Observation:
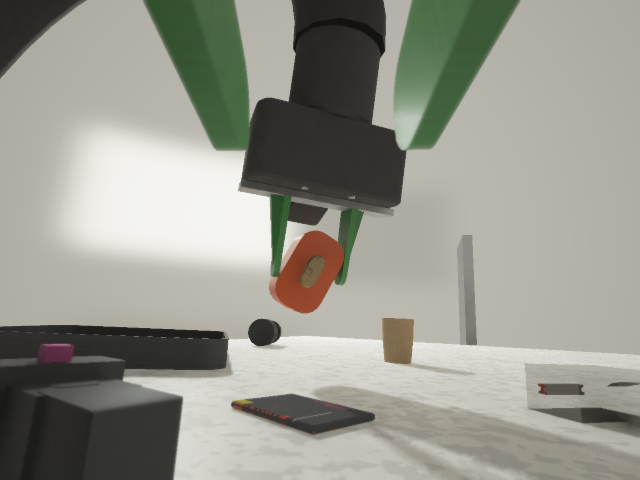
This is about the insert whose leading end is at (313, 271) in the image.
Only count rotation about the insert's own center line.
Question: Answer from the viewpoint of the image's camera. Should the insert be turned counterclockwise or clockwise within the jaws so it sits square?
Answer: counterclockwise
